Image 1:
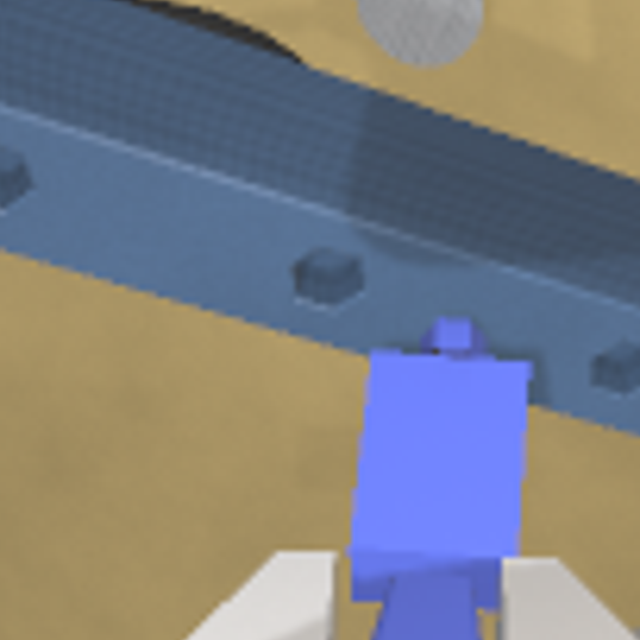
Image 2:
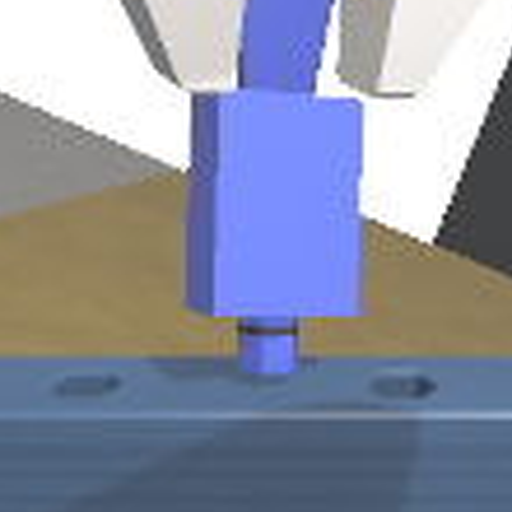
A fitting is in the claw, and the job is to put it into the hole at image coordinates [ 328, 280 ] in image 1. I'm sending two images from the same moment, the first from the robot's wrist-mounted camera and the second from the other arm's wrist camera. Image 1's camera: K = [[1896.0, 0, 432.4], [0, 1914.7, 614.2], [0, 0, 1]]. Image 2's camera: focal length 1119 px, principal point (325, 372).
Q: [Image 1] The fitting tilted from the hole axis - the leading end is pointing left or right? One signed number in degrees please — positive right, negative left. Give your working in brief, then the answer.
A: Leading end at (454, 336)
30 mm back along its center line: (428, 625)
If it were straight, that would be at (478, 584)
The difference has a component of 51.4 px left
At about 12.1 px/mm, that's 51.4 / 12.1 = 4.2 mm
Its back end leans asin(4.2 / 30) = 8° that way, so its leading end points right
Answer: 8
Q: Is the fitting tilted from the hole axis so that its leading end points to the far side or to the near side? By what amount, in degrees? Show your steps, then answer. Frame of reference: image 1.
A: Leading end at (454, 336)
30 mm back along its center line: (428, 625)
If it were straight, that would be at (478, 584)
The difference has a component of 45.3 px to the far side
At about 7.93 px/mm, that's 45.3 / 7.93 = 5.7 mm
Its back end leans asin(5.7 / 30) = 11° that way, so its leading end points to the near side
Answer: near side, 11°
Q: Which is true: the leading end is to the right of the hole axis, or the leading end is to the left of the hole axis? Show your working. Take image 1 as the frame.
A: Leading end at (454, 336), hole at (328, 280)
Gap along the axis ≈ 0.8 mm
Pushed straight in, it lands at (453, 330)
Its miss has a component of 121.4 px right
Scale that way ≈ 11.06 px/mm
Offset = 121.4 / 11.06 = 11.0 mm
Answer: right
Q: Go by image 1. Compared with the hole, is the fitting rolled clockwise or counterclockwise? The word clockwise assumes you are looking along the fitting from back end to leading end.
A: counterclockwise
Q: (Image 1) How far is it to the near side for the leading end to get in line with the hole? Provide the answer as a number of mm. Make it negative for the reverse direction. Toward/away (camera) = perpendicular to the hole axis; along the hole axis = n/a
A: 6.8
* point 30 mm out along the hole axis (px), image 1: (337, 529)
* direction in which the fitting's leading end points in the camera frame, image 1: [0.08, -0.87, 0.48]
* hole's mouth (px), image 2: (401, 383)
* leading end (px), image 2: (266, 370)
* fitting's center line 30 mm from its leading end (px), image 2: (278, 48)
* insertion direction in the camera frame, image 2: [0.00, 0.93, 0.37]
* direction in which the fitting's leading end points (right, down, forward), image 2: [-0.04, 0.99, 0.15]
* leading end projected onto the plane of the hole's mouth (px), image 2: (267, 378)
